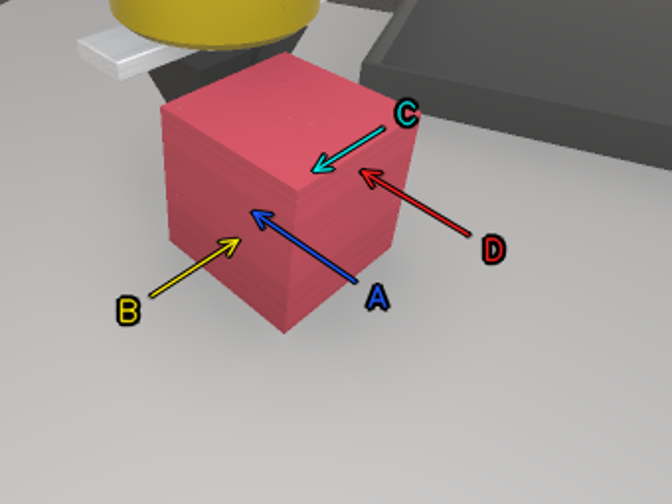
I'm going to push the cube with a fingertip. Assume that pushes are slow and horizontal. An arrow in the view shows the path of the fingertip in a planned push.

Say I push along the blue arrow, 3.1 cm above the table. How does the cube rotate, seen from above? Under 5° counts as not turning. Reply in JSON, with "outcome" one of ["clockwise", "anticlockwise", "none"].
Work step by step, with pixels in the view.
The push goes from (355, 281) to (253, 212).
In the view, it goes mostly left.
The center of mass is at (284, 182). Projected to the push's height, it's at (286, 161).
The push's line passes below the center of mass.
Pushing left, below the center of mass, turns it clockwise.
Answer: {"outcome": "clockwise"}
